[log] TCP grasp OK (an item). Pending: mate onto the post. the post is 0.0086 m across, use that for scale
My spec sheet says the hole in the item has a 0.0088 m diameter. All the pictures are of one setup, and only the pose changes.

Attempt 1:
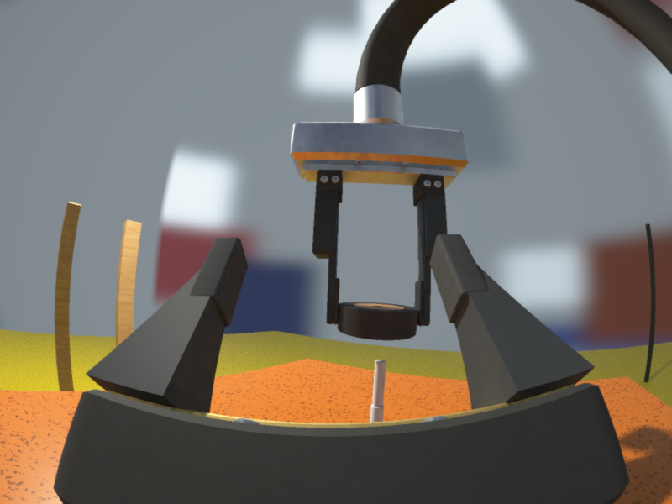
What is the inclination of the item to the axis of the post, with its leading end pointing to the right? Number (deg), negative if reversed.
-3
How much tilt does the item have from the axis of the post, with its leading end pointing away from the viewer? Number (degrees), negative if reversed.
+4
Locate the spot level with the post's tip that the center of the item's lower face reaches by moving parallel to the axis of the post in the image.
(375, 364)

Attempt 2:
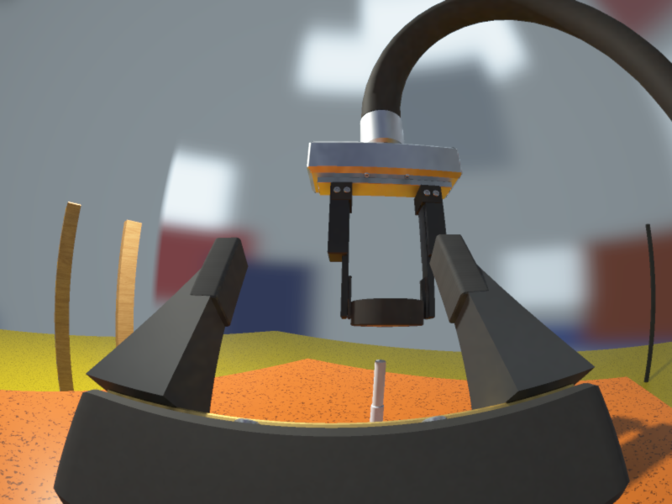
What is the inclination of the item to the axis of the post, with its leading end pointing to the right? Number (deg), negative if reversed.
+2
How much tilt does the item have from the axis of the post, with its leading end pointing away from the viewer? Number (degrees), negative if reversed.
-8
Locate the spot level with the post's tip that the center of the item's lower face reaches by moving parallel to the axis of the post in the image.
(385, 359)

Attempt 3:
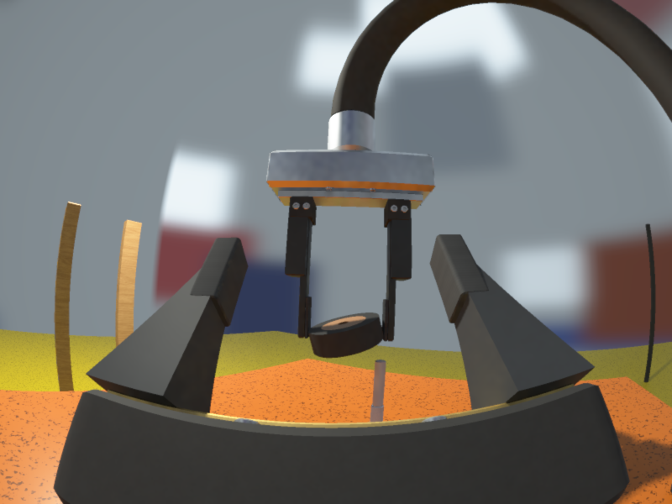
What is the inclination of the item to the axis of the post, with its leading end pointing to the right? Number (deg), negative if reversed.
+15
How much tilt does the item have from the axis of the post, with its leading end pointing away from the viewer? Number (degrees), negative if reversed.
+8
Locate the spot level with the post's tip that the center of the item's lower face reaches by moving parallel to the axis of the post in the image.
(348, 357)

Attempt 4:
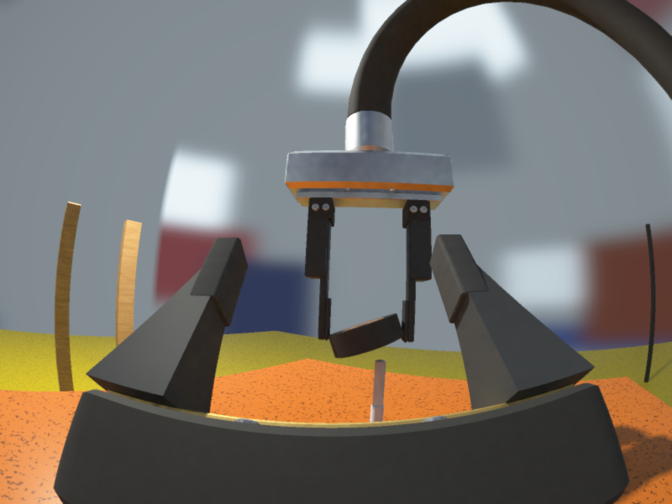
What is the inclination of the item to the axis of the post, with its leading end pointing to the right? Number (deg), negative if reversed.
+20
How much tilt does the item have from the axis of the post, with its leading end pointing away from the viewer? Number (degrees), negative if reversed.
-2
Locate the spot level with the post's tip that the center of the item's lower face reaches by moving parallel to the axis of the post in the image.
(368, 358)
